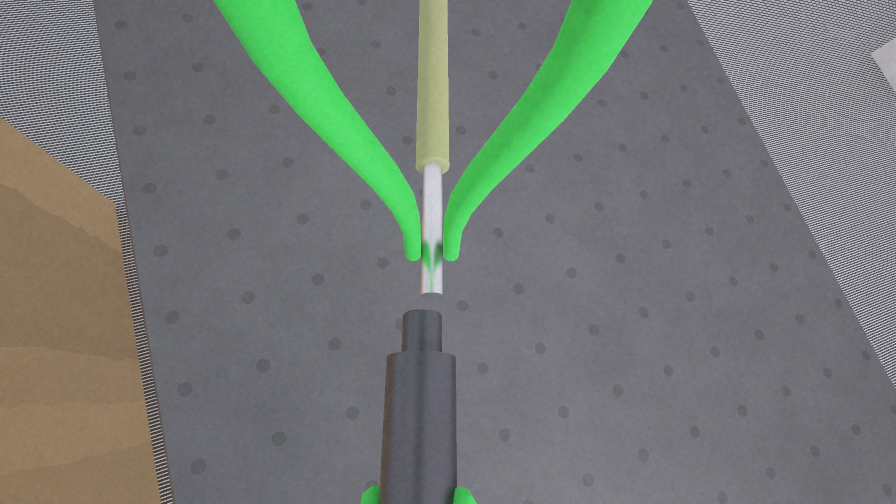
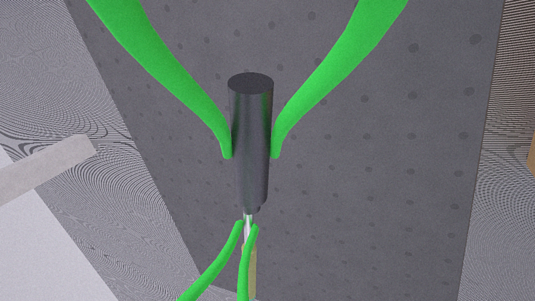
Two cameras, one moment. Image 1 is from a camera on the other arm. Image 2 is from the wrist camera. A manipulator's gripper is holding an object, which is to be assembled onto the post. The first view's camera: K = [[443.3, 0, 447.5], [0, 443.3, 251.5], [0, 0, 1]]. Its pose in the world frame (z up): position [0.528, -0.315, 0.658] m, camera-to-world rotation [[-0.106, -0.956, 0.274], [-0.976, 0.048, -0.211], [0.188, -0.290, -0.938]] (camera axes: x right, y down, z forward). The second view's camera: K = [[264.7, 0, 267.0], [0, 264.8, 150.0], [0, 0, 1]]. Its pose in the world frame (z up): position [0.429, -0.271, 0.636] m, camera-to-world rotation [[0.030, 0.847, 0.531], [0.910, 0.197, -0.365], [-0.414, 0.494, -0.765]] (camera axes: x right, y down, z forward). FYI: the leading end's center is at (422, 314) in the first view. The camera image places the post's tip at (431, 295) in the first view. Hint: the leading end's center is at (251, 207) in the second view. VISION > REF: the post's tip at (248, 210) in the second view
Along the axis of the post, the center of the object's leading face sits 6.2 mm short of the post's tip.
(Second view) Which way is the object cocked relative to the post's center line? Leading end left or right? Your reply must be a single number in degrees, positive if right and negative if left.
0

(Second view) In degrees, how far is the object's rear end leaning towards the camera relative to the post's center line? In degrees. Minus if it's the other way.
1

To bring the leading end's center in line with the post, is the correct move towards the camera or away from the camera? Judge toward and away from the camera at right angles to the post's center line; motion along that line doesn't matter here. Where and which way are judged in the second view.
Away

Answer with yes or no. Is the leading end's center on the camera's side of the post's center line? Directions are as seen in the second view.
Yes

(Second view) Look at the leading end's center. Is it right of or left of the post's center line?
Right
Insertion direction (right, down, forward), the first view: [-0.01, -0.92, 0.40]
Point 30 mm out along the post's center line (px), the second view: (247, 178)
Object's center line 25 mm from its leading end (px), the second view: (251, 180)
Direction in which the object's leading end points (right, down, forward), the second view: [-0.04, 0.74, 0.67]
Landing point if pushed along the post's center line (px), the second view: (251, 213)
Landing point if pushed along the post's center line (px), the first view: (422, 294)

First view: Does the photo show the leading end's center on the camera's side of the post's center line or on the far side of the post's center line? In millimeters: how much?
1 mm to the camera's side
